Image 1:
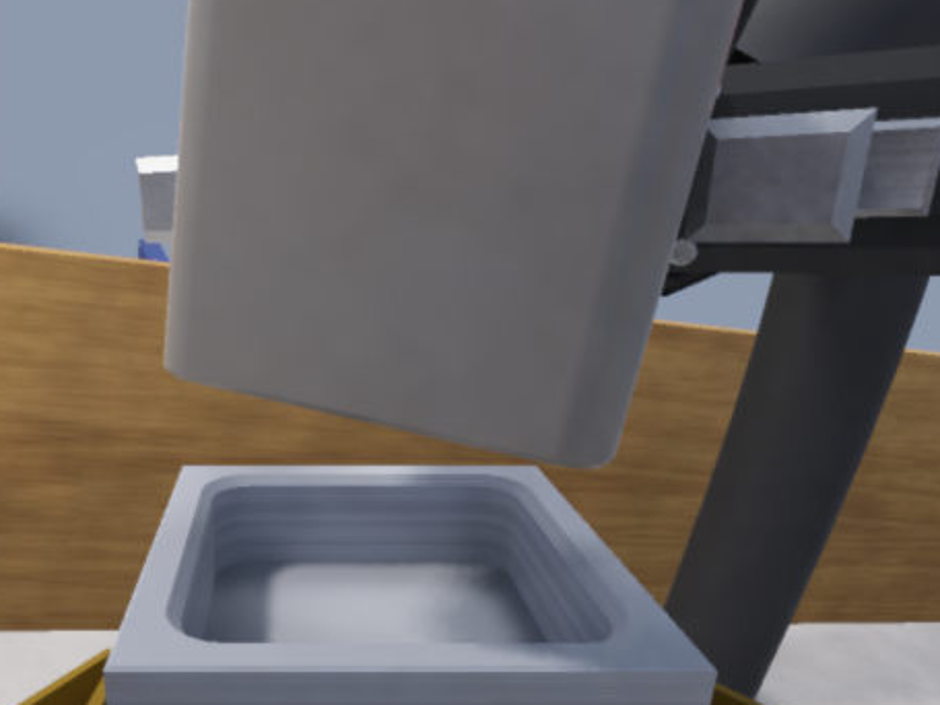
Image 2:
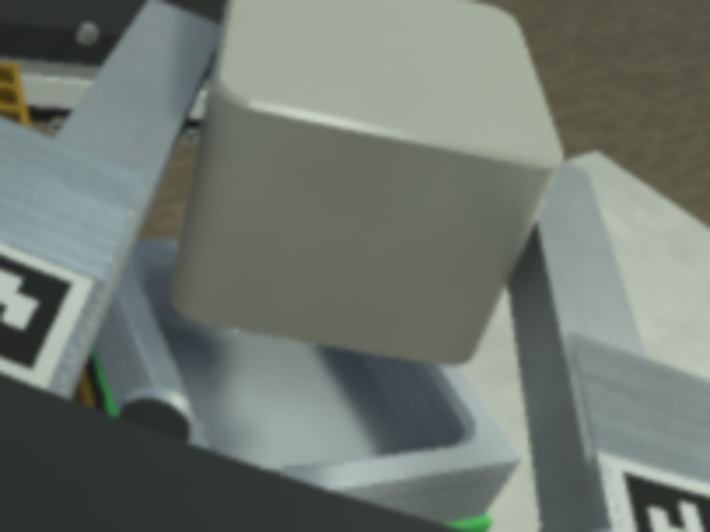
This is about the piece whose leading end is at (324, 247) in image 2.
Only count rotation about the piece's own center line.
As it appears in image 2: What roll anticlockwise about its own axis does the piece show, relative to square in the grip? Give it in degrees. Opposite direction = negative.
+6
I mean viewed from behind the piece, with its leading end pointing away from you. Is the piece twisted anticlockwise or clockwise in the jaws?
anticlockwise
